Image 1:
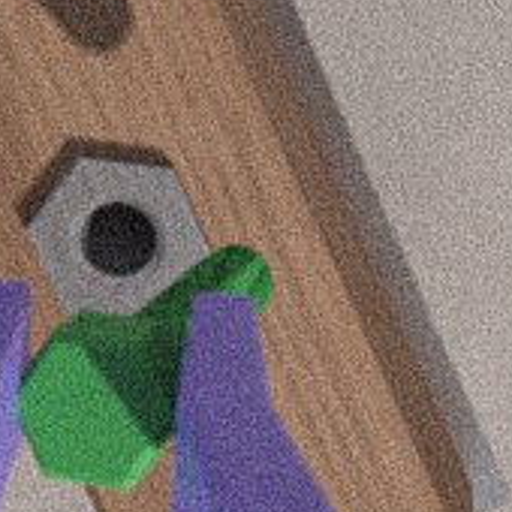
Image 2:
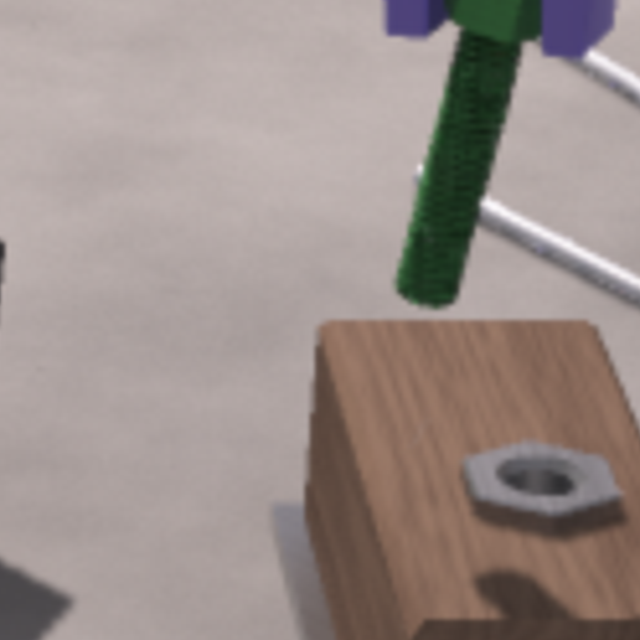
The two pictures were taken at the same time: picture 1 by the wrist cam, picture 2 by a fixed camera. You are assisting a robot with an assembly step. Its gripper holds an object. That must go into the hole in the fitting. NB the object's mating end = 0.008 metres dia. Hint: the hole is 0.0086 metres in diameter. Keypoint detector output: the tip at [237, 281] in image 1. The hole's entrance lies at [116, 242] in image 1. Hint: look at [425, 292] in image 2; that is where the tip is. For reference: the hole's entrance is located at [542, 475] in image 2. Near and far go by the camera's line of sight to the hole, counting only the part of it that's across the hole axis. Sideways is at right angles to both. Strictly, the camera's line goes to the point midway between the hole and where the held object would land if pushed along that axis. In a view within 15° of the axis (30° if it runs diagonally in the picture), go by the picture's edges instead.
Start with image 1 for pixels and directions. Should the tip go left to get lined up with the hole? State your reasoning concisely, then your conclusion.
Tip at [237, 281], hole at [116, 242]
Gap along the axis ≈ 22.5 mm
Pushed straight in, it lands at [257, 220]
Its miss has a component of 120.2 px right
Scale that way ≈ 9.13 px/mm
Offset = 120.2 / 9.13 = 13.2 mm
Answer: Yes
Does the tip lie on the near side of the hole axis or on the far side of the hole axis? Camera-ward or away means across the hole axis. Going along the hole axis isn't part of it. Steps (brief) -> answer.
Image 1: tip at [237, 281], hole at [116, 242]
Image 2: tip at [425, 292], hole at [542, 475]
Let g be the gap along the axis, d the offset away from image 1's camera, and s the offset to the right in image 1
s ≈ 13.2 mm
In image 1 it looks -2.2 mm out along the axis: 0.32 g + 0.95 d - 0.08 s = -2.2
In image 2 it looks 20.4 mm out along the axis: 0.9 g + 0.35 d + 0.25 s = 20.4
Solving: g = 22.4 mm, d = -8.8 mm
Answer: Near side
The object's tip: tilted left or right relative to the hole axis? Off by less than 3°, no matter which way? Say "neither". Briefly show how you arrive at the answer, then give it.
Tip at [237, 281]
30 mm back along its center line: [146, 362]
If it were straight, that would be at [203, 384]
The difference has a component of 61.6 px left
At about 11.54 px/mm, that's 61.6 / 11.54 = 5.3 mm
Its tail end leans asin(5.3 / 30) = 10° that way, so its tip points right
Answer: Right
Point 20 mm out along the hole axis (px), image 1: [86, 298]
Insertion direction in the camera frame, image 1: [0.04, -0.20, 0.98]
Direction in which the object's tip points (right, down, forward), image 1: [0.21, -0.14, 0.97]
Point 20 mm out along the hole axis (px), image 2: [556, 324]
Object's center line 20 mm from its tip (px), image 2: [463, 147]
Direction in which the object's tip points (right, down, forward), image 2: [-0.28, 0.87, 0.42]
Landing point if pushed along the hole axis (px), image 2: [411, 462]
